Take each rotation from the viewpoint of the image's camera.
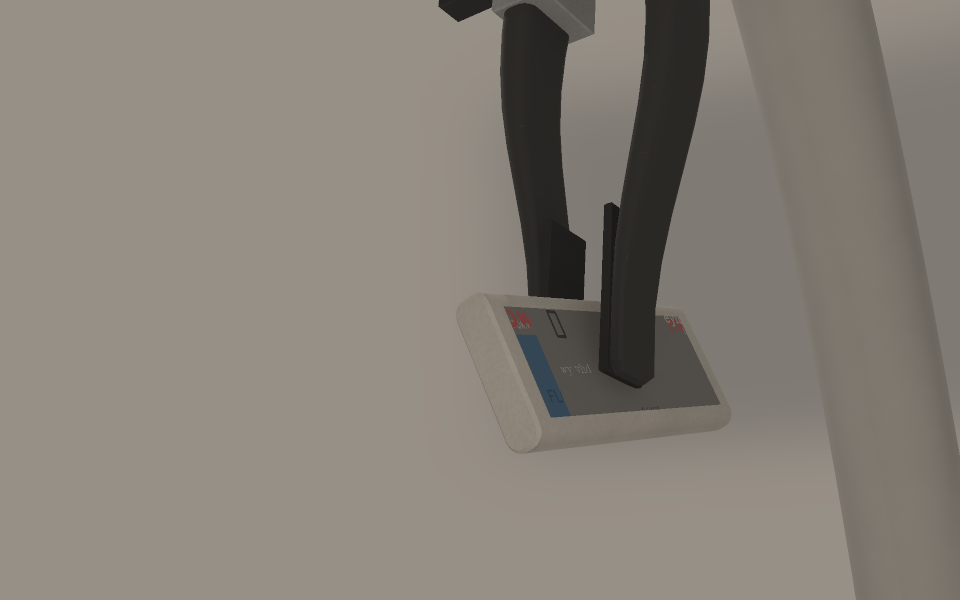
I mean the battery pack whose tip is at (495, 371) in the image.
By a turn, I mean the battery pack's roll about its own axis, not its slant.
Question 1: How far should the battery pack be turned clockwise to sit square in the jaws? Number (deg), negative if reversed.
+19
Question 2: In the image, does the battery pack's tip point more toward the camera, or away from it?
toward
